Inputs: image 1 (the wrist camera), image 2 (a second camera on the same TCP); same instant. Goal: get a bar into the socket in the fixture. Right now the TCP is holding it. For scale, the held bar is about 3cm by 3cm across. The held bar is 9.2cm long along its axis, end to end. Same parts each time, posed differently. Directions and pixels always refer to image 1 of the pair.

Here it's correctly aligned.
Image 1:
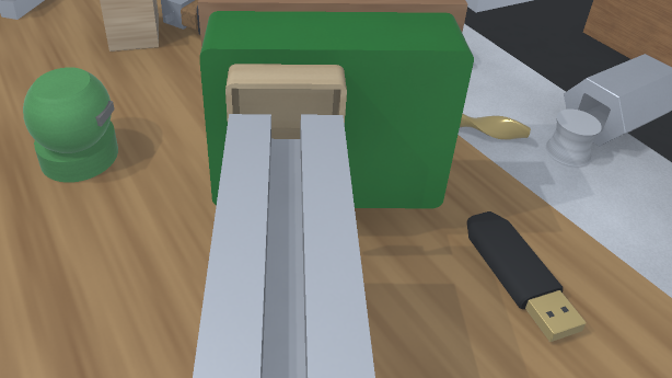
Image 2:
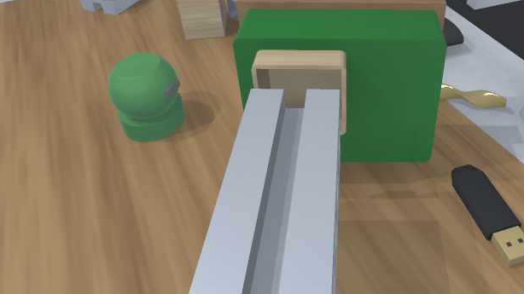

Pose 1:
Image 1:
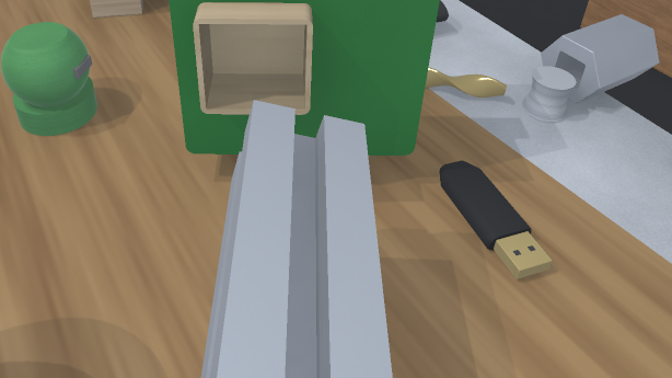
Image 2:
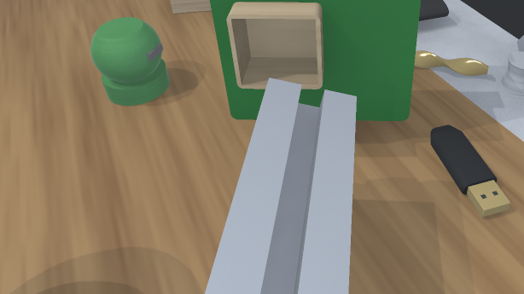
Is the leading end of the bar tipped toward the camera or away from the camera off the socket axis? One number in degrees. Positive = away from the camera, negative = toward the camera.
-1.7
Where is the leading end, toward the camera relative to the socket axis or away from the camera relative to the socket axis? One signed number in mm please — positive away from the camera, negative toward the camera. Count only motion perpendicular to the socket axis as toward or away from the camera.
11.8
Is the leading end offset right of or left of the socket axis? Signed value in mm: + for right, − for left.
12.6
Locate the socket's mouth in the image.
(254, 69)
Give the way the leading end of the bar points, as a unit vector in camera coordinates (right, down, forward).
[0.04, -0.57, 0.82]

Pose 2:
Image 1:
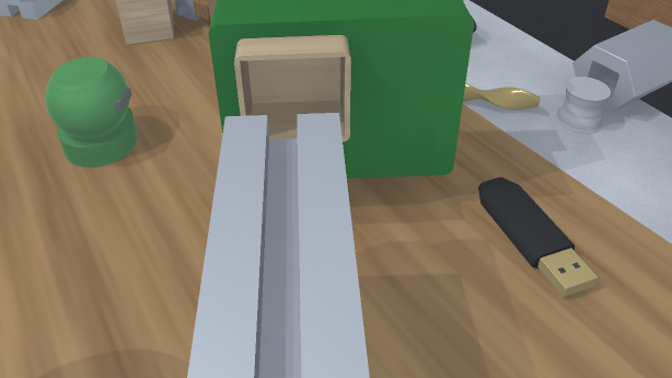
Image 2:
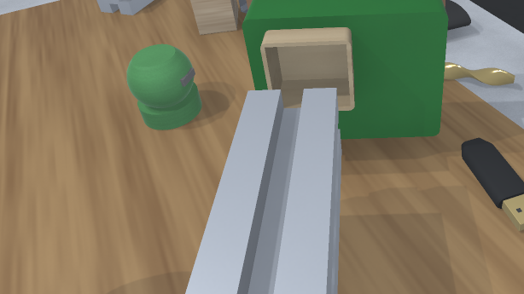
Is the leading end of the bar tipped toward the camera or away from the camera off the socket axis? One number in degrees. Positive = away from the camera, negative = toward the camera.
-0.1
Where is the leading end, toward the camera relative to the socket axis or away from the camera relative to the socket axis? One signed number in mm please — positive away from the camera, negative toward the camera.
3.5
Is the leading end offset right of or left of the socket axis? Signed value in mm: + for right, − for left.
-2.7
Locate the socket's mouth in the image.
(294, 101)
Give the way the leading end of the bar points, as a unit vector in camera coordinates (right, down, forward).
[0.00, -0.55, 0.84]

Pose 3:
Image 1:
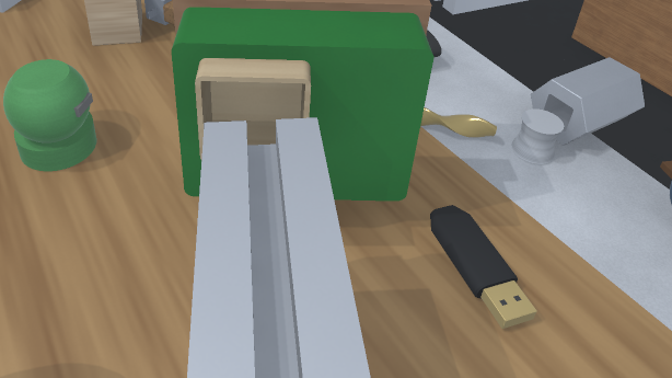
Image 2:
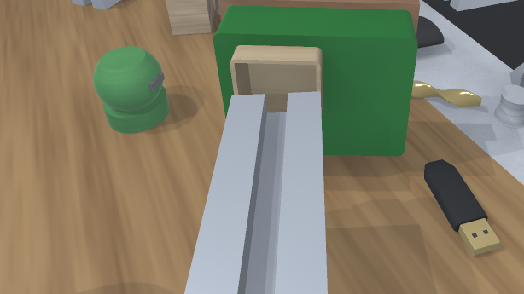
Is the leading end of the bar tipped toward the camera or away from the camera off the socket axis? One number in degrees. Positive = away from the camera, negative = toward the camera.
2.2
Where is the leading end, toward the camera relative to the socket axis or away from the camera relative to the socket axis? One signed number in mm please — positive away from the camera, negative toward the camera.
-1.0
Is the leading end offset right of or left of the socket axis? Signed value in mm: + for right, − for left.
3.4
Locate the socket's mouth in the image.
(253, 123)
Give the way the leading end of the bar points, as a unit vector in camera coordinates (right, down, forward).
[-0.08, -0.52, 0.85]

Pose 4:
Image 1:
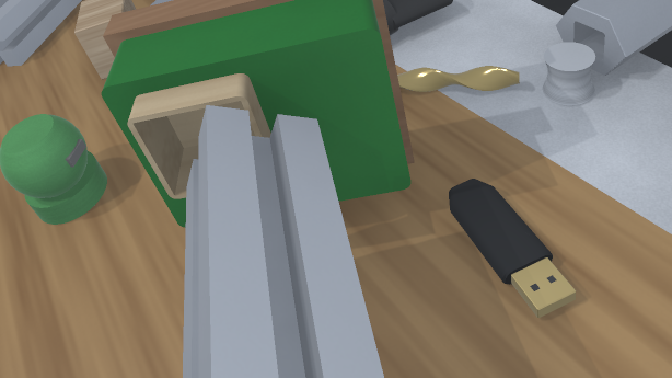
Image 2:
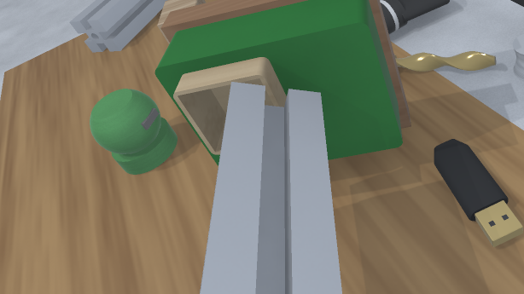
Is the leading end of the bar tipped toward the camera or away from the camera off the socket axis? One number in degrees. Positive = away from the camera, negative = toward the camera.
3.1
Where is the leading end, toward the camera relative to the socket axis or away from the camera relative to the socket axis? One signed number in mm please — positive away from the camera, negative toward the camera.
-3.8
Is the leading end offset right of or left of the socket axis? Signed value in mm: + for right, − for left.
12.4
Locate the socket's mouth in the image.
(205, 151)
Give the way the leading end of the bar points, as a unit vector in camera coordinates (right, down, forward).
[-0.13, -0.56, 0.82]

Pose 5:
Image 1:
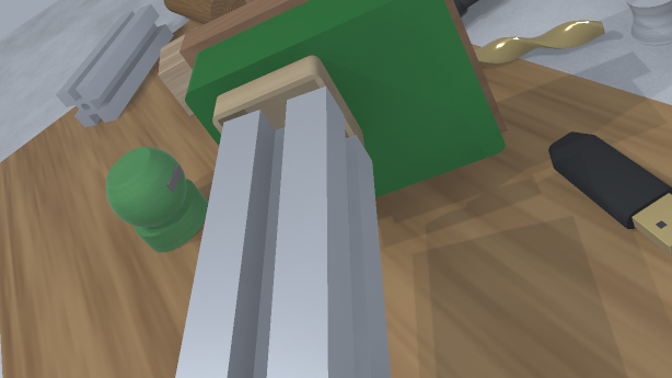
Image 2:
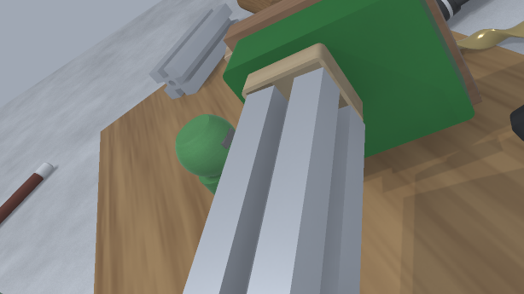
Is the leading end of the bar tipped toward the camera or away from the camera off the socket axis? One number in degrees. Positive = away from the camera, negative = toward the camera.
-6.2
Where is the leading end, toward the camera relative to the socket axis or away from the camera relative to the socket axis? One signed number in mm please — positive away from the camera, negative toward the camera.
-5.5
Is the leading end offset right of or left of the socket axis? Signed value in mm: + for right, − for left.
2.5
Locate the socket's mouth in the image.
(290, 138)
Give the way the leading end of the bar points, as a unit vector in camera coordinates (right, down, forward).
[0.05, -0.62, 0.78]
